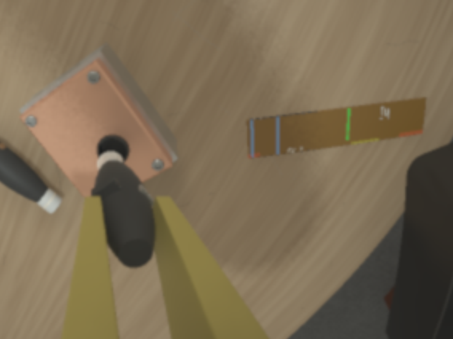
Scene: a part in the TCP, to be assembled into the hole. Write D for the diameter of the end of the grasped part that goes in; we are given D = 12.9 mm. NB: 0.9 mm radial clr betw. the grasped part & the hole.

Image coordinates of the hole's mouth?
(112, 151)

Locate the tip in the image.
(110, 163)

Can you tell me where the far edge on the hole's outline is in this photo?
(109, 163)

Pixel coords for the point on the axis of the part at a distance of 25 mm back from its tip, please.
(116, 183)

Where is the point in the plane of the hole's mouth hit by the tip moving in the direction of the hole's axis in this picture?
(112, 154)

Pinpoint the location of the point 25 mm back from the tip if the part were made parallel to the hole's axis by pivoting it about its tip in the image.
(102, 189)

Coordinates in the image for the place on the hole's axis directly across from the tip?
(110, 160)

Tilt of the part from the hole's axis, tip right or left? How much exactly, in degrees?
11° left

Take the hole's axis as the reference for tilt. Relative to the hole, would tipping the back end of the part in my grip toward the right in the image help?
No

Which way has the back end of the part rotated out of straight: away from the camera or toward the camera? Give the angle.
Toward the camera, 10°

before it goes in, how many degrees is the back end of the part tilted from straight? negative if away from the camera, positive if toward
+10°

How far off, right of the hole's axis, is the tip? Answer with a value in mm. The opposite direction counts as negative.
0.5
